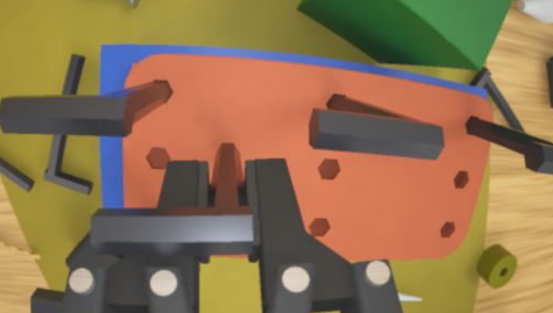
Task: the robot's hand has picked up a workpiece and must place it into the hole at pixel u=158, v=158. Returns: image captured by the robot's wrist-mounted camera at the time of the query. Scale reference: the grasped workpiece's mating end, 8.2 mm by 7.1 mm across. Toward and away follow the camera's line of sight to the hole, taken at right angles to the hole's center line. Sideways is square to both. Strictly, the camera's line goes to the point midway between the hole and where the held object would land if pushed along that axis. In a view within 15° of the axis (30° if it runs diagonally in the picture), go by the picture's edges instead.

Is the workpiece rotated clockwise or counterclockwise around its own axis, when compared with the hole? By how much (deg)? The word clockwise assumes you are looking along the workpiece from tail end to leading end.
5 deg counterclockwise

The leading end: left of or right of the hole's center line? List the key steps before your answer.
Leading end at (227, 152), hole at (158, 158)
Gap along the axis ≈ 0.3 mm
Pushed straight in, it lands at (227, 152)
Its miss has a component of 64.3 px right
Scale that way ≈ 2.89 px/mm
Offset = 64.3 / 2.89 = 22.2 mm
=> right

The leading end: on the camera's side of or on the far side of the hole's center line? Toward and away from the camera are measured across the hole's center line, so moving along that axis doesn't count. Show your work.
Leading end at (227, 152), hole at (158, 158)
Gap along the axis ≈ 0.3 mm
Pushed straight in, it lands at (227, 152)
Its miss has a component of 27.8 px towards the camera
Scale that way ≈ 2.79 px/mm
Offset = 27.8 / 2.79 = 10.0 mm
=> camera's side

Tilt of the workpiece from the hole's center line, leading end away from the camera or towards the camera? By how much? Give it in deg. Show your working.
If it were straight, the workpiece would be seen about 14° from end-on
It's seen about 12° from end-on
Its tail end leans 14 - 12 = 2° towards the camera, so its leading end points away from the camera
=> 2 deg away

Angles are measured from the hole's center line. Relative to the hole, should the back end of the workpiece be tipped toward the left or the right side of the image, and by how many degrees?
Toward the right side, 2 degrees

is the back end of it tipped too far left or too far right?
left

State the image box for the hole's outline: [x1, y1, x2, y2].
[146, 147, 170, 169]

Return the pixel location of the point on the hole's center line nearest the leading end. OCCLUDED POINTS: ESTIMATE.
(158, 158)
